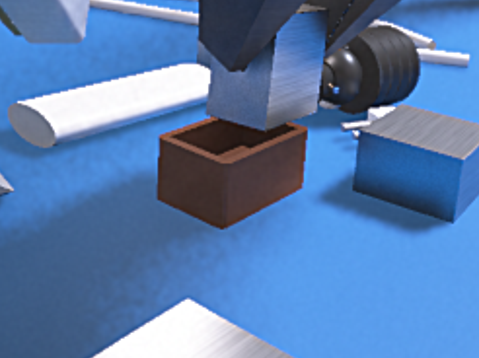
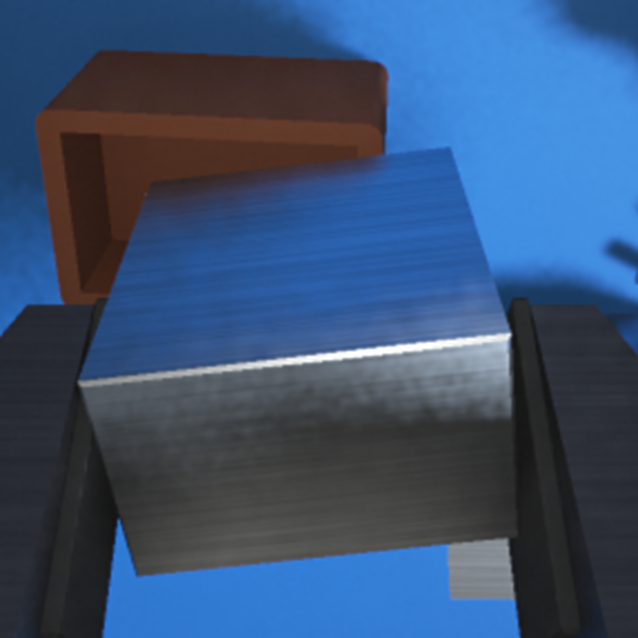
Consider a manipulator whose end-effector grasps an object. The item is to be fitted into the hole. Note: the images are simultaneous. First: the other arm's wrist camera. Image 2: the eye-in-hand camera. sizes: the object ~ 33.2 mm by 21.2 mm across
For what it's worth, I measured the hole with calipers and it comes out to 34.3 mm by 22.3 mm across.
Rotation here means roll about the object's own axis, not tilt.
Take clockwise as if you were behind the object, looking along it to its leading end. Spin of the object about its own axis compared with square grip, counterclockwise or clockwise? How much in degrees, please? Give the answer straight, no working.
7.7° counterclockwise
